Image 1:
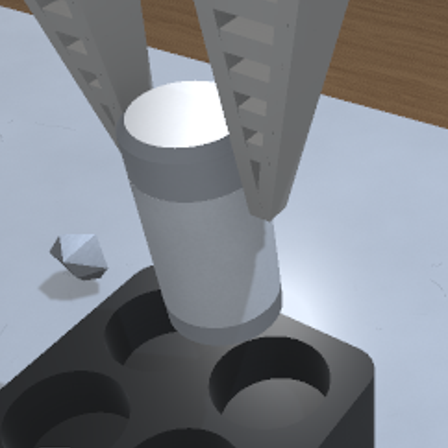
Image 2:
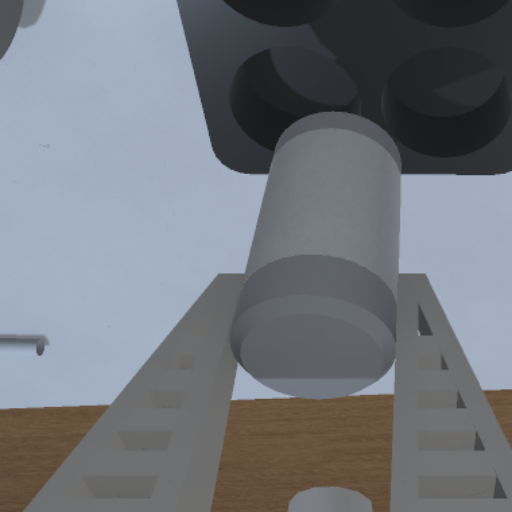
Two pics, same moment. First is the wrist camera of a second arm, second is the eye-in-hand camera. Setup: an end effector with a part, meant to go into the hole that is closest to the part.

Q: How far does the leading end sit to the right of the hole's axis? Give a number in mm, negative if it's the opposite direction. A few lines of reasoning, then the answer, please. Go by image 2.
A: Leading end at [338, 158], hole at [295, 105]
Gap along the axis ≈ 17.4 mm
Pushed straight in, it lands at [345, 111]
Its miss has a component of 49.8 px to the right
Scale that way ≈ 4.46 px/mm
Offset = 49.8 / 4.46 = 11.2 mm
=> 11.2

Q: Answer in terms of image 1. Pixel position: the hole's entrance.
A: [269, 380]

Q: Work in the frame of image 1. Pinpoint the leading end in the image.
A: [227, 309]

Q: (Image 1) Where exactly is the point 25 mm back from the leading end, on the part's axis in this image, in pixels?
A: [209, 225]

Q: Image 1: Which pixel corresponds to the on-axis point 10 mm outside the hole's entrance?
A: [265, 353]

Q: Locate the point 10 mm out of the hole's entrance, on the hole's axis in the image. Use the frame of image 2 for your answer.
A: [289, 131]

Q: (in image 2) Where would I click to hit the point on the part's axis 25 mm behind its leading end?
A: [327, 242]

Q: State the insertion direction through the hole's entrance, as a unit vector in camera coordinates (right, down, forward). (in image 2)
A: [0.00, -0.68, 0.74]

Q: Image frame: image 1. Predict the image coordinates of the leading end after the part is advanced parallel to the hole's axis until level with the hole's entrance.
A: [237, 358]

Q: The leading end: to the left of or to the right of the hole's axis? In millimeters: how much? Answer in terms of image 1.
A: Left, 6.8 mm

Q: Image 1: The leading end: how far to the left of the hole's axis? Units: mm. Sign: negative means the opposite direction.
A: 6.8
